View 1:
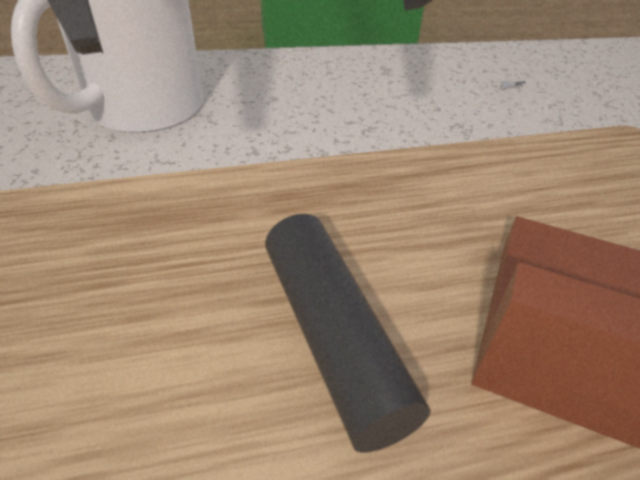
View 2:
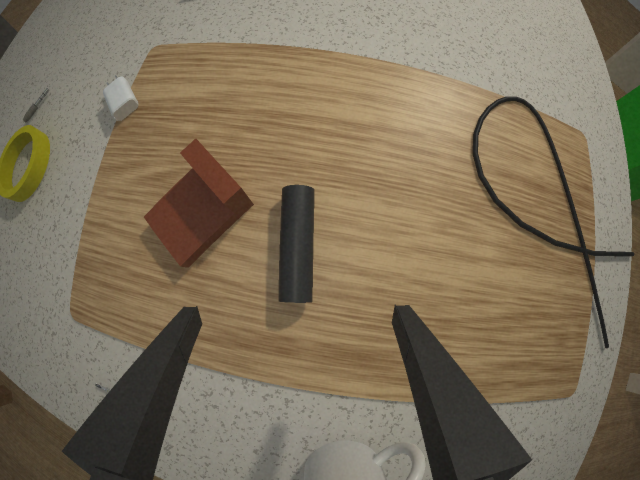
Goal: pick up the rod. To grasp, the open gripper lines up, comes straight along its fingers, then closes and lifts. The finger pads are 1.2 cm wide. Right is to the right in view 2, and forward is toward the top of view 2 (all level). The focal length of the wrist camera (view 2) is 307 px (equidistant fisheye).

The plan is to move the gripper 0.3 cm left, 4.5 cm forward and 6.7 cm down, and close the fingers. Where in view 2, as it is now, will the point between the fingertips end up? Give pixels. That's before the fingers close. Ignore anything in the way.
(296, 242)

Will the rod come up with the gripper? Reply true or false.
false

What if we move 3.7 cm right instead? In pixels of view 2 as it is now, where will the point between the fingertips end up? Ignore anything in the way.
(369, 316)

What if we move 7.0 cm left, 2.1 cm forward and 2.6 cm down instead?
(183, 273)

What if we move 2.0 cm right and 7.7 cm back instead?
(335, 454)

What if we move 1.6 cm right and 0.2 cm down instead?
(326, 316)
